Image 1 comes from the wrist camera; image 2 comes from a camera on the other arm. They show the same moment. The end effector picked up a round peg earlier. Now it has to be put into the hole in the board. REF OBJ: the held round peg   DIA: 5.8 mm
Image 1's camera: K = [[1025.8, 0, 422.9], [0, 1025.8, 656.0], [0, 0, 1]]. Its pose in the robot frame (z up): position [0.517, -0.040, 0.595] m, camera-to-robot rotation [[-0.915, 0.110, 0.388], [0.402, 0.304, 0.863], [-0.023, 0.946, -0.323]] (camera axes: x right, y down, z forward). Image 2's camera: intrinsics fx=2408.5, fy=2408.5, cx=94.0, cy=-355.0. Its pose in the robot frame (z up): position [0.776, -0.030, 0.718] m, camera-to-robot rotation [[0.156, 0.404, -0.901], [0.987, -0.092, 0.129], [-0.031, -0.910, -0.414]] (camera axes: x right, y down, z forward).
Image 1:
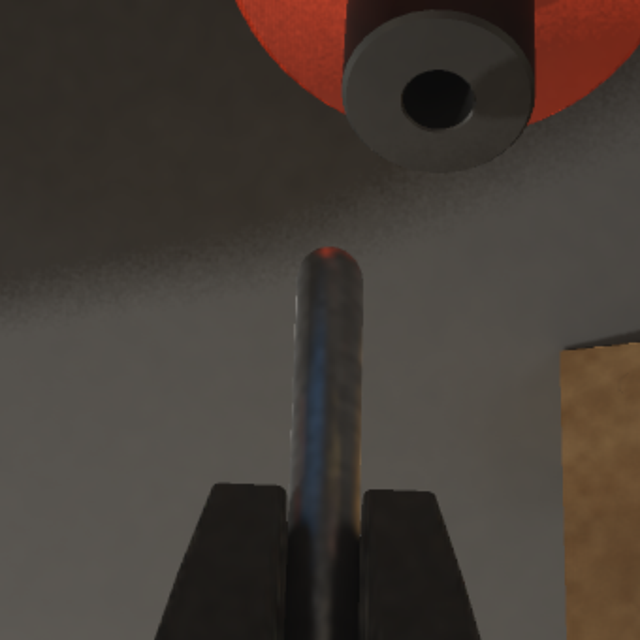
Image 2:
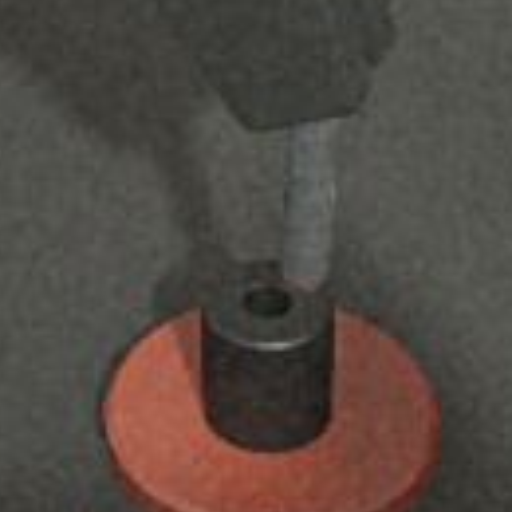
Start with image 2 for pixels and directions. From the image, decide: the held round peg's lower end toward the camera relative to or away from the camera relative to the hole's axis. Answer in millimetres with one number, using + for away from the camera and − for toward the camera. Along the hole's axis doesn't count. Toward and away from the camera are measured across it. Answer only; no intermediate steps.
-10.1
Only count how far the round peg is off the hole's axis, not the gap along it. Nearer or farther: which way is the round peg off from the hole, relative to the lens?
Nearer
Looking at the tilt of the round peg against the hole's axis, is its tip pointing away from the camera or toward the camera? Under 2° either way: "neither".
neither
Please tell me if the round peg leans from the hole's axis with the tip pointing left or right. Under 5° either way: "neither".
neither
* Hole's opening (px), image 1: [438, 102]
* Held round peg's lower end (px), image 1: [330, 254]
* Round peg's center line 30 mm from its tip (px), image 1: [322, 576]
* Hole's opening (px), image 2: [267, 300]
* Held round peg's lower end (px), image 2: [303, 283]
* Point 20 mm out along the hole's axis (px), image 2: [267, 167]
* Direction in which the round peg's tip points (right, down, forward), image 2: [-0.02, 0.92, 0.40]
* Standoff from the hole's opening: 10.9 mm
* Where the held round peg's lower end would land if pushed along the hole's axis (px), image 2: [302, 357]
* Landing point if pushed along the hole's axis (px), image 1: [337, 156]
